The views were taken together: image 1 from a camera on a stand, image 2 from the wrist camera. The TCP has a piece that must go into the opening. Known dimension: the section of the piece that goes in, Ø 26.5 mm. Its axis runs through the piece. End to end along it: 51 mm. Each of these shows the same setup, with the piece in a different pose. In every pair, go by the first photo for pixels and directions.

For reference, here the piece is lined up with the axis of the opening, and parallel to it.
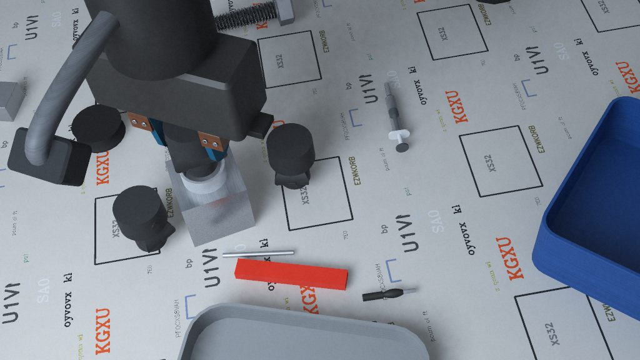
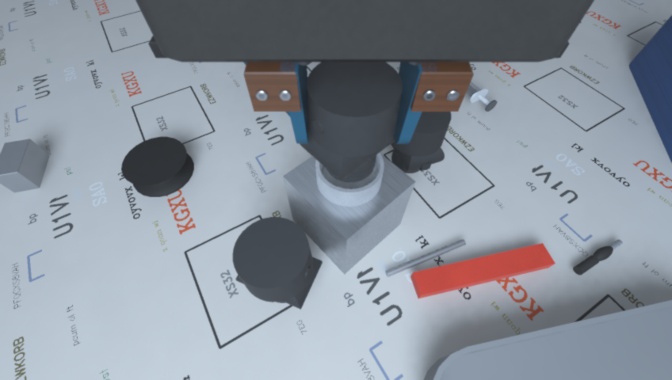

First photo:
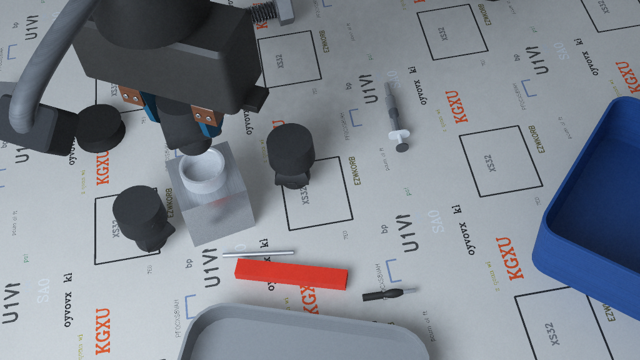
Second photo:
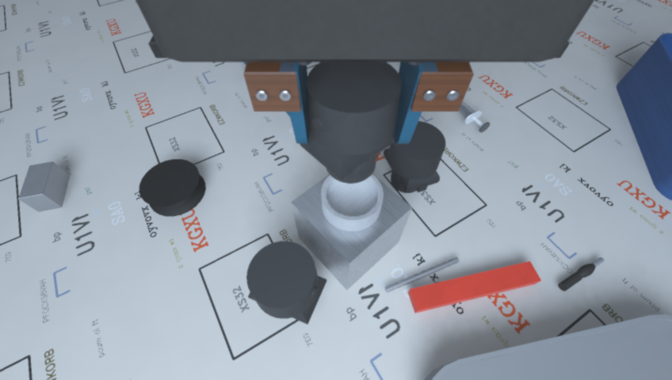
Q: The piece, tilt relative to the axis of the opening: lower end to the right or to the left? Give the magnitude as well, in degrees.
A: 1.2 degrees left
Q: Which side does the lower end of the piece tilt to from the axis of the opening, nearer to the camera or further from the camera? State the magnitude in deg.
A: 2.3 degrees nearer
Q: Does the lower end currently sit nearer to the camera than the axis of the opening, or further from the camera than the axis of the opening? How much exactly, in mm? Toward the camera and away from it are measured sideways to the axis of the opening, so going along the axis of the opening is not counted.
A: 3.2 mm further
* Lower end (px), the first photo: (195, 143)
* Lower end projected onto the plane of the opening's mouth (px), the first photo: (201, 161)
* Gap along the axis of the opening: 23.4 mm

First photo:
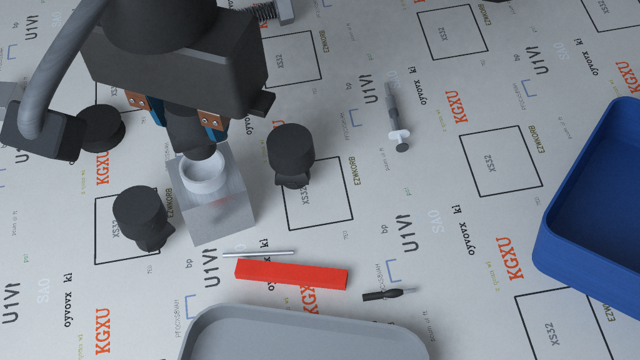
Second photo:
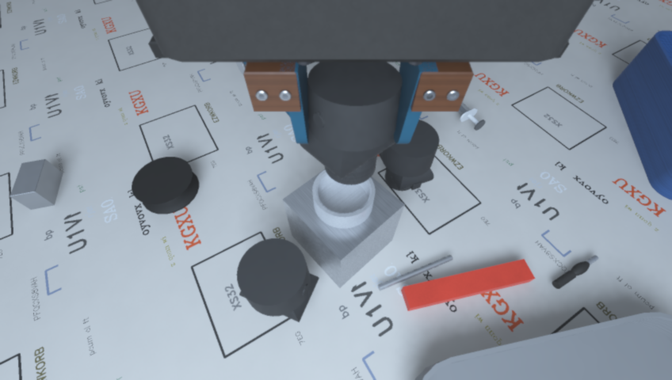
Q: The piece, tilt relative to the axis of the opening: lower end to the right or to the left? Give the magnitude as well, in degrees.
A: 4.6 degrees left
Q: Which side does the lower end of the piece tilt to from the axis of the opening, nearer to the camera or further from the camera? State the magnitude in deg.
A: 5.0 degrees nearer
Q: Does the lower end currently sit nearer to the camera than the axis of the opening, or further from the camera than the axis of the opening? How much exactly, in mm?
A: 1.7 mm nearer
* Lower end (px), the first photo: (199, 148)
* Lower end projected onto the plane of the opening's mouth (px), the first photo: (204, 165)
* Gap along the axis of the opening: 21.4 mm
